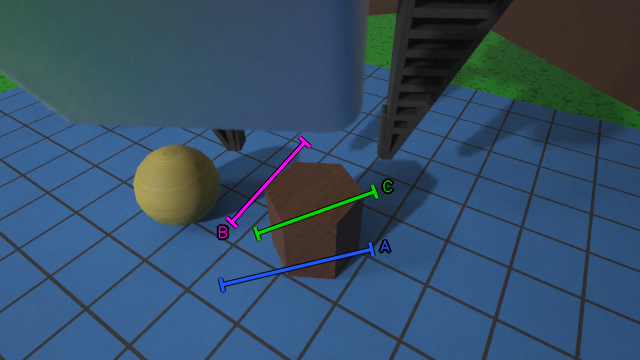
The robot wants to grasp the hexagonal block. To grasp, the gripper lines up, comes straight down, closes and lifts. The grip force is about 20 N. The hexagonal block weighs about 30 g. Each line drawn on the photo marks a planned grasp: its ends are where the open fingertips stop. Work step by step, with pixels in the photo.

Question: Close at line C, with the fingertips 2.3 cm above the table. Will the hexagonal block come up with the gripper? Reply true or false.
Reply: Open fingertips: (257, 233) and (374, 191)
Way in: clear.
The fingers overlap it by 1.6 cm from their tips.
Width at the pads: 3.8 cm
Once gripped, the pads press on it head-on.
Weight: about 30 g
Center of mass: (314, 219), 0.2 cm horizontally from the middle of where it's gripped
The pads can hold that.
Answer: true
